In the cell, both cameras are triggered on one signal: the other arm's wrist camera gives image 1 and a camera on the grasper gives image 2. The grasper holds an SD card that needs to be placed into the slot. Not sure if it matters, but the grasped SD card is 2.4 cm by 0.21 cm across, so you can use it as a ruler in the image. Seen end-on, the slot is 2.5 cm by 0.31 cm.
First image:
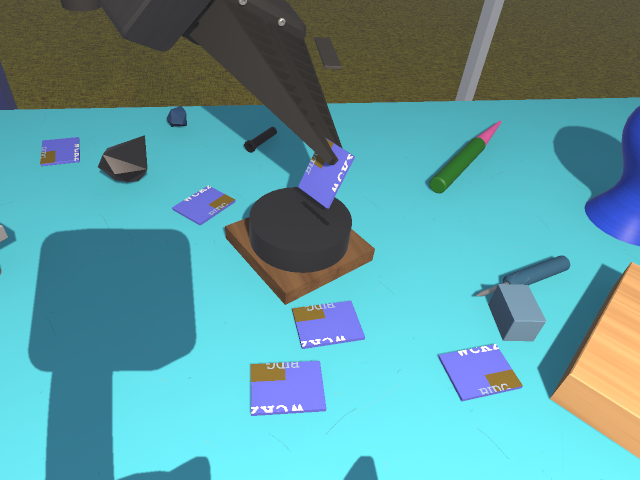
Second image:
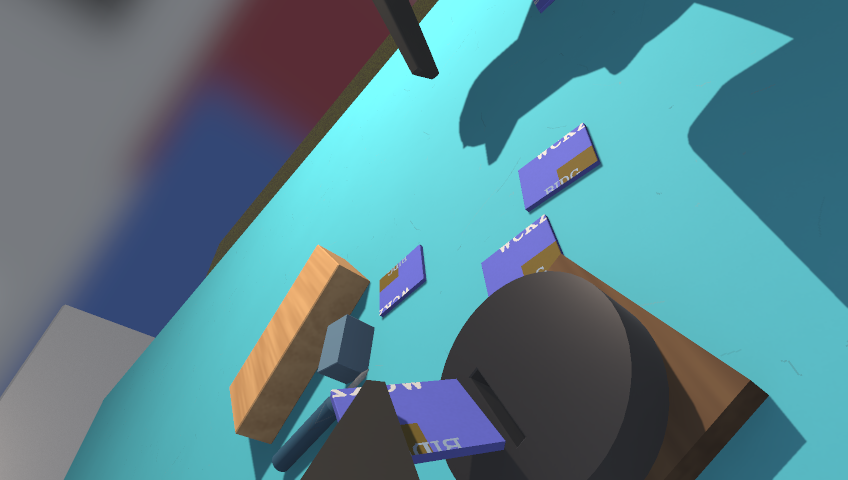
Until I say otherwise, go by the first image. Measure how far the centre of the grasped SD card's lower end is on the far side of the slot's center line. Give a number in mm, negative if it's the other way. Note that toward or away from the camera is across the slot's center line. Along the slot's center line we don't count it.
3.9
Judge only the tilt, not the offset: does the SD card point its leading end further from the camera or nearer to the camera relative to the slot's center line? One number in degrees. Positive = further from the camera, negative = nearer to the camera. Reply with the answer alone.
-20
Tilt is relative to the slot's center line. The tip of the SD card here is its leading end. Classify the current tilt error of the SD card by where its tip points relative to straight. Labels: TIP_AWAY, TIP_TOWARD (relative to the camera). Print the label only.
TIP_TOWARD
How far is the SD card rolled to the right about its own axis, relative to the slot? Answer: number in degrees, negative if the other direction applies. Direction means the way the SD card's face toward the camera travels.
6
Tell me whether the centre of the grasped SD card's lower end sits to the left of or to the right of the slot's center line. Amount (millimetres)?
Left, 1.7 mm
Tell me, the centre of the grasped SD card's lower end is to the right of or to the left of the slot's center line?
Left
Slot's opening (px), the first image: (314, 212)
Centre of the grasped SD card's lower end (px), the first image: (313, 197)
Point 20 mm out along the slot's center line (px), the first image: (317, 183)
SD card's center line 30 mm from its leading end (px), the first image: (336, 149)
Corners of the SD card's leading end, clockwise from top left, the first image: (297, 187), (300, 187), (328, 208), (326, 208)
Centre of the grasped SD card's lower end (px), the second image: (478, 410)
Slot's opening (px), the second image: (494, 404)
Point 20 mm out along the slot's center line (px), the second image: (435, 376)
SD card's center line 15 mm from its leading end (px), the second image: (418, 417)
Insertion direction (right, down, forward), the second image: [0.74, 0.48, 0.48]
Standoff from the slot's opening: 7.2 mm
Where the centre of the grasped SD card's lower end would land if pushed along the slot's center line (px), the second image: (499, 419)
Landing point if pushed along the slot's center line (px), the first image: (312, 207)
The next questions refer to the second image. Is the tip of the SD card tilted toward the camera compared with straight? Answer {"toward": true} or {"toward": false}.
{"toward": true}
